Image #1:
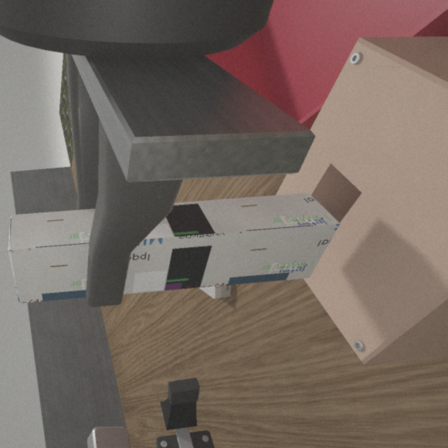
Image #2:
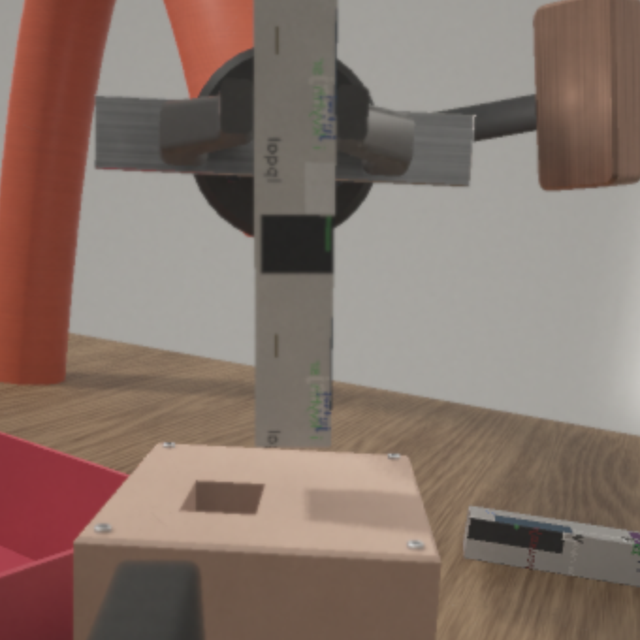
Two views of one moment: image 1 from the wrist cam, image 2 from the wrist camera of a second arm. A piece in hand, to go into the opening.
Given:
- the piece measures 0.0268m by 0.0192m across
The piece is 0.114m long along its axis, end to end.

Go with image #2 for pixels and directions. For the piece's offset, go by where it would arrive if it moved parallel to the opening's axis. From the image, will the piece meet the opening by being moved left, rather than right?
Yes

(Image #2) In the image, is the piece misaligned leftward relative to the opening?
No

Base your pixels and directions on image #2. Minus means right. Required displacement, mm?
17.5 mm

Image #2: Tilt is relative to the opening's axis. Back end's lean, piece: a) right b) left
b

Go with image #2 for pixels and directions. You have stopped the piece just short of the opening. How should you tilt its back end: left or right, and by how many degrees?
Right, 2°

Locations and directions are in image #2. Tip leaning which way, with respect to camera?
Away from the camera.

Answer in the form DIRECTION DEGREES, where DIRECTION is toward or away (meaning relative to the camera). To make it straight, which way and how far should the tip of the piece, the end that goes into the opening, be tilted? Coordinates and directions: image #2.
toward 3

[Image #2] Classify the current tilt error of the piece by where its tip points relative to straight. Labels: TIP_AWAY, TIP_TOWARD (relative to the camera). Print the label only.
TIP_AWAY

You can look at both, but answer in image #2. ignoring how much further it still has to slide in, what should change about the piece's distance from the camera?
make it farther
